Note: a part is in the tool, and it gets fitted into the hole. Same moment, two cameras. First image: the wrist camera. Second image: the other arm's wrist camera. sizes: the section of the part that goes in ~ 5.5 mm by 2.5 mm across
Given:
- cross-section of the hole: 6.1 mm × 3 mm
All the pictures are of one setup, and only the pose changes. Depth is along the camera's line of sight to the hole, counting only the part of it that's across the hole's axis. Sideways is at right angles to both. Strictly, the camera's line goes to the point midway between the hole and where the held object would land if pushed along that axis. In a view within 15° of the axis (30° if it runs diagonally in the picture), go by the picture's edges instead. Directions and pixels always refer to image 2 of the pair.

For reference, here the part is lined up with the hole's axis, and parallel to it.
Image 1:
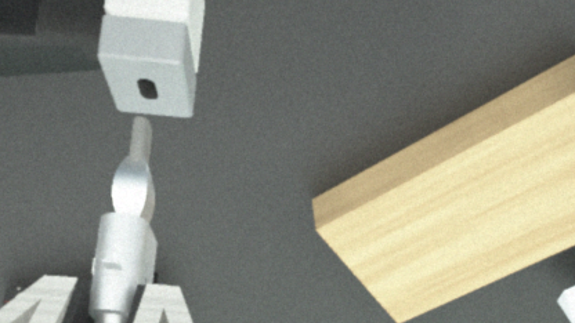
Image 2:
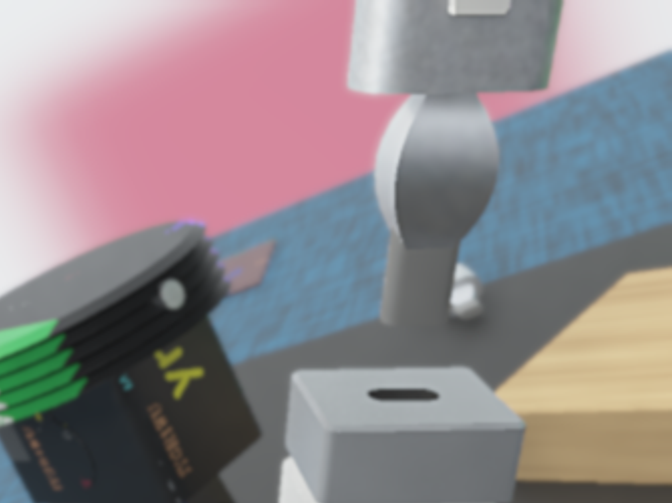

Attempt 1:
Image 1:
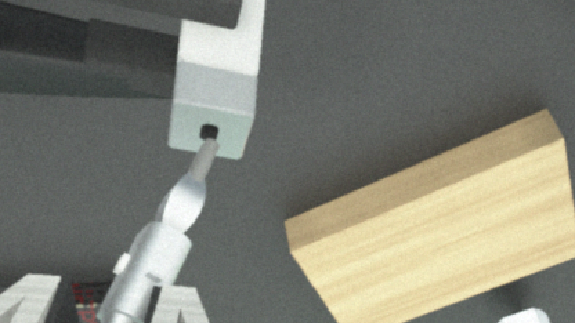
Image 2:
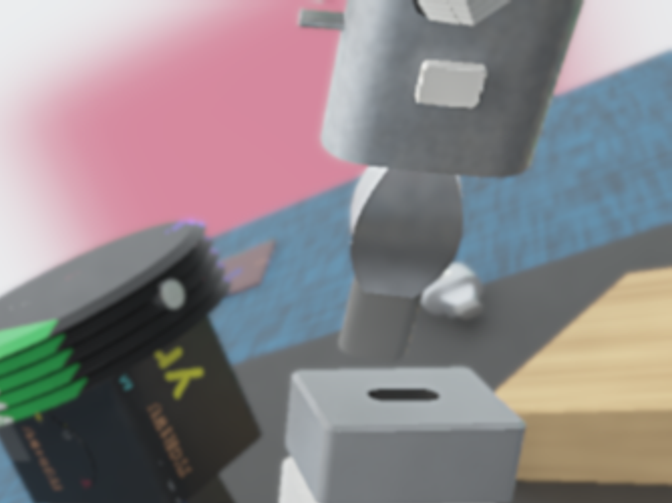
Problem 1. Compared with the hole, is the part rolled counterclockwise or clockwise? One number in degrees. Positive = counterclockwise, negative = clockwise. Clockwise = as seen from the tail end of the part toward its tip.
-13

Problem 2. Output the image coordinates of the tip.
[371, 349]

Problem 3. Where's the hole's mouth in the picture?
[403, 394]

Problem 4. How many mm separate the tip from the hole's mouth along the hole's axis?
4 mm

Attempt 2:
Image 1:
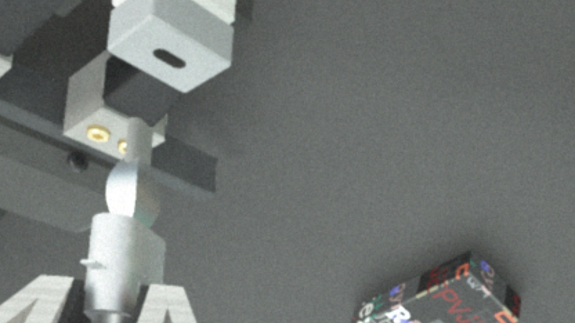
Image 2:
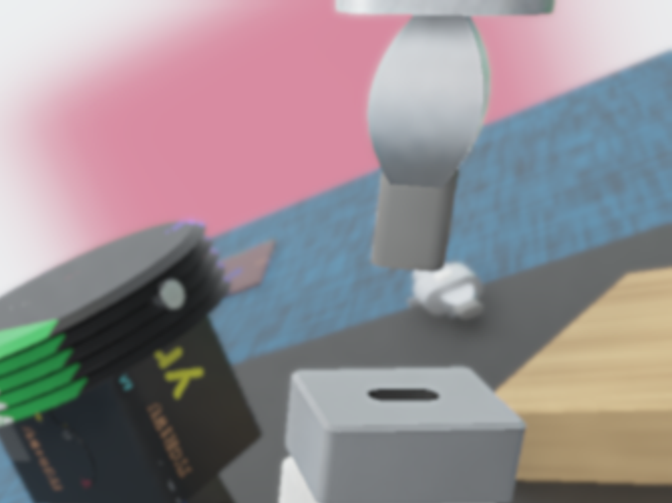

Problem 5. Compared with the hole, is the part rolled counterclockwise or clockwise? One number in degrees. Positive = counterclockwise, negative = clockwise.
-27

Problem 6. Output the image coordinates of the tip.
[407, 265]

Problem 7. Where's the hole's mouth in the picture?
[403, 394]

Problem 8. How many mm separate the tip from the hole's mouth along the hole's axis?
12 mm

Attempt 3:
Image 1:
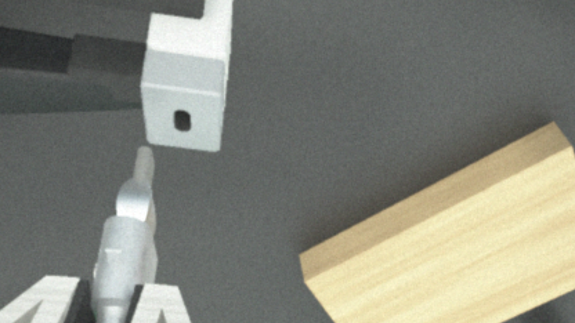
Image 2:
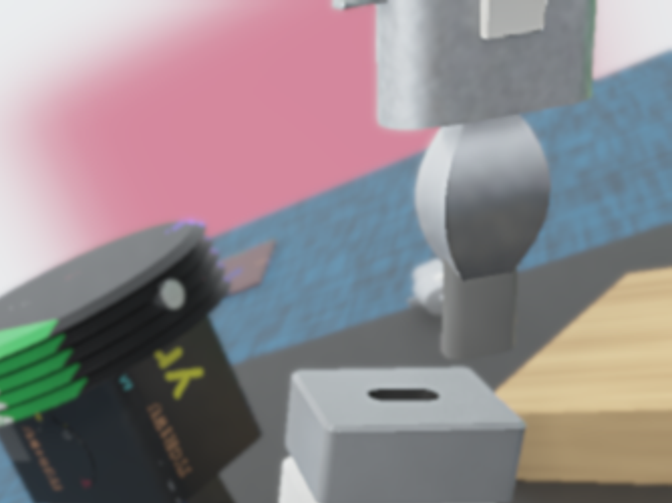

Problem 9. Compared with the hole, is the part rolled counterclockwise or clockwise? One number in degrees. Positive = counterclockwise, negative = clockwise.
4

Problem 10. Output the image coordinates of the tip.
[478, 350]

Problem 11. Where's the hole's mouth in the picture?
[403, 394]

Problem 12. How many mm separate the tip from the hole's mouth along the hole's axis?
6 mm

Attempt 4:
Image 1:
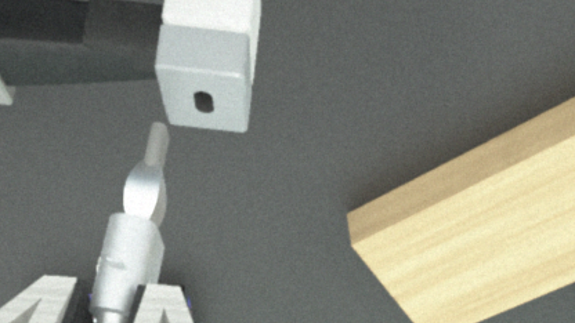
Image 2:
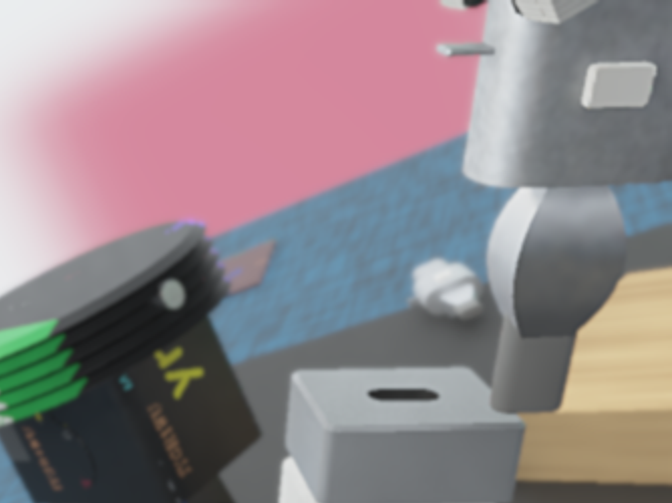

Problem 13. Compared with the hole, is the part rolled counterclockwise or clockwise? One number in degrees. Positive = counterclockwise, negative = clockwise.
0

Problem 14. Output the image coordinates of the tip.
[524, 406]

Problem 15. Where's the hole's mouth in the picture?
[403, 394]

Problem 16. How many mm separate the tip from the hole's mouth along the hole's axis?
2 mm

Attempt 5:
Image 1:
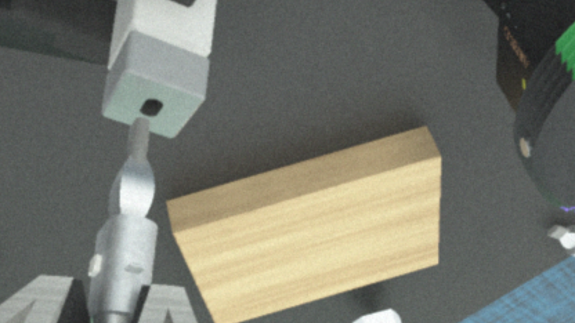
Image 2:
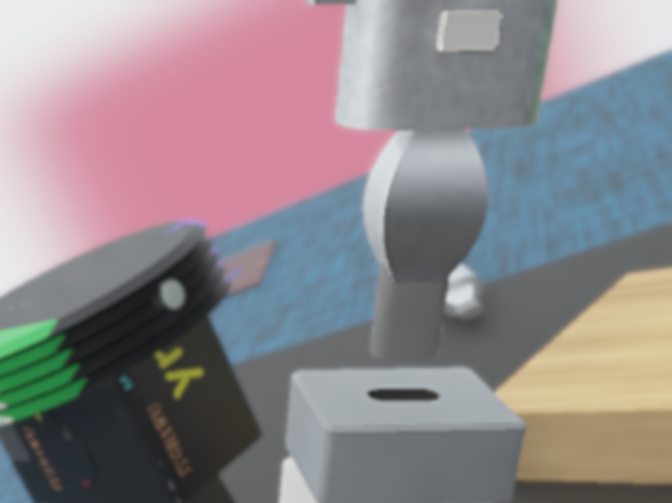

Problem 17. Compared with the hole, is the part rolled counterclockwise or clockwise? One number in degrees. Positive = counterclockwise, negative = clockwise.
0

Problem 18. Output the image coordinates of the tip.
[403, 354]

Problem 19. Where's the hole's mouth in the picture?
[403, 394]

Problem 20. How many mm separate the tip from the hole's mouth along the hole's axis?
4 mm
